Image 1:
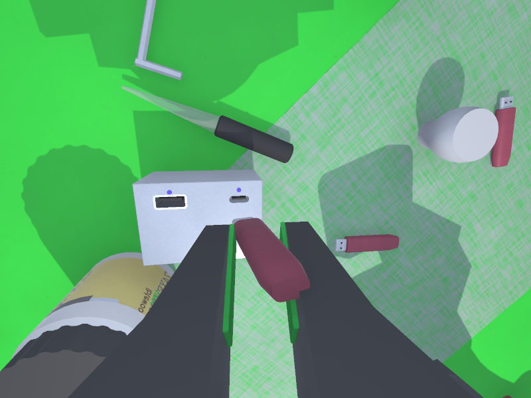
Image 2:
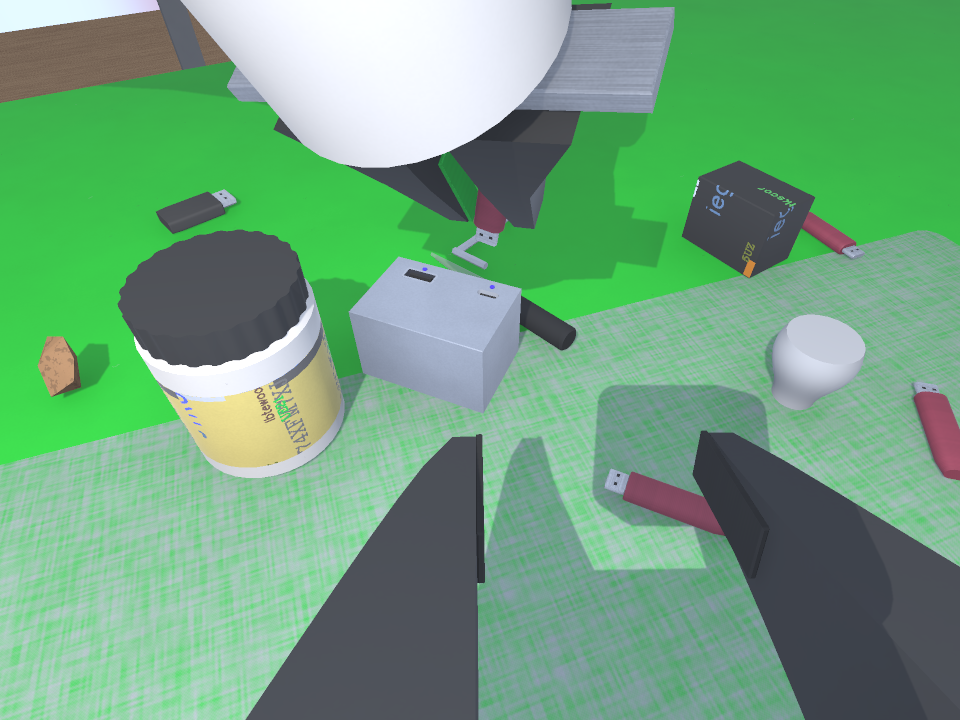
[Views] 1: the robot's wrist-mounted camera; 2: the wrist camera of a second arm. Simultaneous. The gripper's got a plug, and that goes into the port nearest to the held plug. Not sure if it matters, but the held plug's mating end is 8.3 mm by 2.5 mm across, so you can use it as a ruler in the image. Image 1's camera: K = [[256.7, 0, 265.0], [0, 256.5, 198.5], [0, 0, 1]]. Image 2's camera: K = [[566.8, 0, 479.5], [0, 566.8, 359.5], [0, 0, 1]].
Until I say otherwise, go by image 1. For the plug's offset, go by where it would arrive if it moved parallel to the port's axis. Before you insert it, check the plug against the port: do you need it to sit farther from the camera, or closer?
Closer
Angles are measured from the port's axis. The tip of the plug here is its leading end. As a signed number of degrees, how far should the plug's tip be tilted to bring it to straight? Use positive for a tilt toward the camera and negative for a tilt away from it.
-2°
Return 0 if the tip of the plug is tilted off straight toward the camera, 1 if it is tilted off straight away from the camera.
0
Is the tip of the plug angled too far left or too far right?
Too far left
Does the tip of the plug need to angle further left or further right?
Further right
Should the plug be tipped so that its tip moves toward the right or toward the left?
Its tip should move toward the right.
